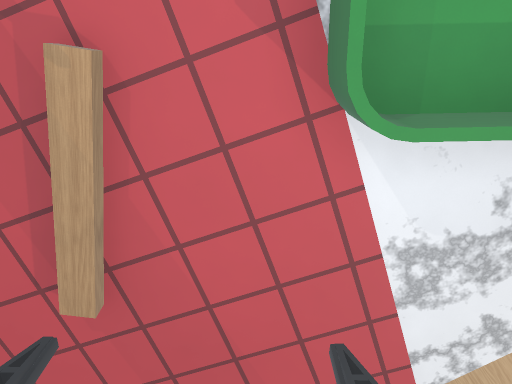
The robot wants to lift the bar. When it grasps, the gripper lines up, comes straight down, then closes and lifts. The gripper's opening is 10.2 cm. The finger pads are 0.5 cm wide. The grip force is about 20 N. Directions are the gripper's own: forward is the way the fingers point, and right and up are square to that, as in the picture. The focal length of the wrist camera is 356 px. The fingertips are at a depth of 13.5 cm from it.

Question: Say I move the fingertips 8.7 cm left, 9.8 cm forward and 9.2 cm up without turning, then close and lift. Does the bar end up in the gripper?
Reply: Yes.

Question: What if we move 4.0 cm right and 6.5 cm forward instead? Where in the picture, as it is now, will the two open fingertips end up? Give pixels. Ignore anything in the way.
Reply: (192, 253) and (377, 259)

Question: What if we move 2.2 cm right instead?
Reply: (118, 343) and (387, 349)
